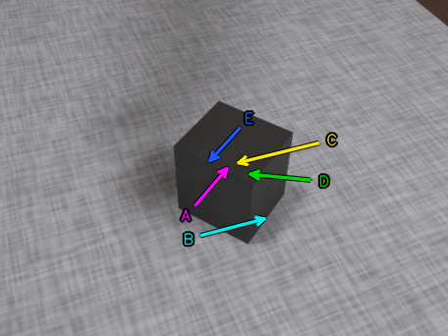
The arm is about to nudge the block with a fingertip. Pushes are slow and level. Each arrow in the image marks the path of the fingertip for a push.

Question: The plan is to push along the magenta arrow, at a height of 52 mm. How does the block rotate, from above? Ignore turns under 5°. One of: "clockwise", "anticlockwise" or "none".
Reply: none
